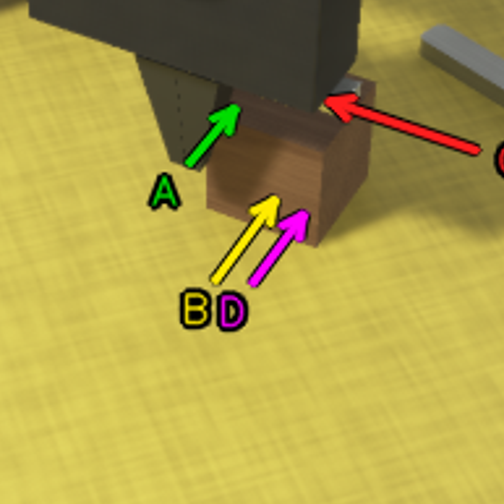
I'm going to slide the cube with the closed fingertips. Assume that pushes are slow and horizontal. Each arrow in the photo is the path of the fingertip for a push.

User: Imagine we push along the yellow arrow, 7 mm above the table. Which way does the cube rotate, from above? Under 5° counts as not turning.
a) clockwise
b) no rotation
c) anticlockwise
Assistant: b
